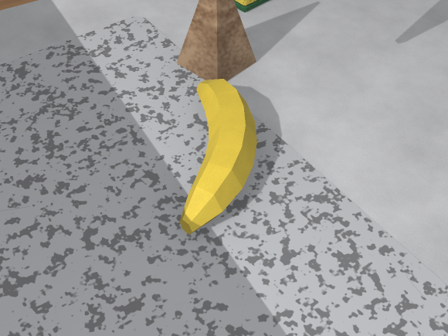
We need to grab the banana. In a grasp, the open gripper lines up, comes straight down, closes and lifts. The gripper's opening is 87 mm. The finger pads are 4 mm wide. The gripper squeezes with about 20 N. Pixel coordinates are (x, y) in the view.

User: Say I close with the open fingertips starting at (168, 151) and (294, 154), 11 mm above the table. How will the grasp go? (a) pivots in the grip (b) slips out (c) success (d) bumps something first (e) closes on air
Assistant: c
